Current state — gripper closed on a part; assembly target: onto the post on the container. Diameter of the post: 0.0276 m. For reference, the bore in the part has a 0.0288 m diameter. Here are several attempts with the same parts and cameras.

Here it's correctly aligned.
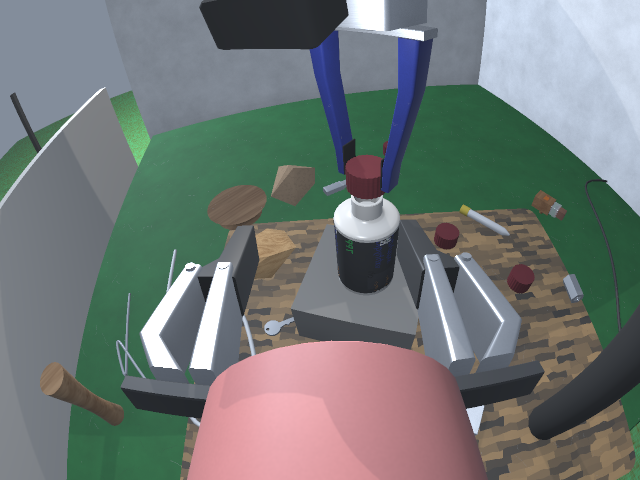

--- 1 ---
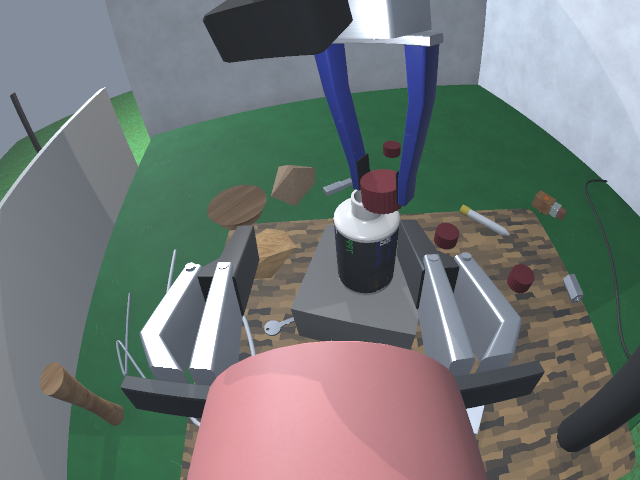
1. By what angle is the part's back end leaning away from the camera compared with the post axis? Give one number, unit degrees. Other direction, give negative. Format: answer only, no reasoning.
+3.7
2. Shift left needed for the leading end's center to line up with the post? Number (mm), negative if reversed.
+13.6
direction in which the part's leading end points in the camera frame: [0.15, 0.74, 0.65]

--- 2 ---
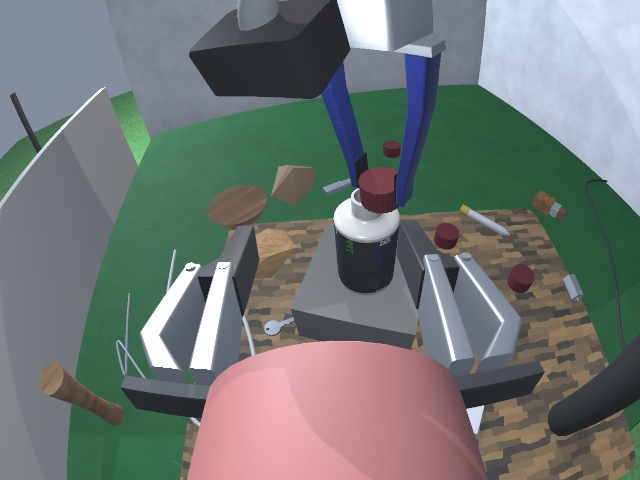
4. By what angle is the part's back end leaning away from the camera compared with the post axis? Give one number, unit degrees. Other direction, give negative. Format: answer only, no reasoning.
-2.9
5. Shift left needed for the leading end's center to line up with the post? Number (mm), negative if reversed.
+12.2
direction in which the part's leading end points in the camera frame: [0.16, 0.66, 0.73]
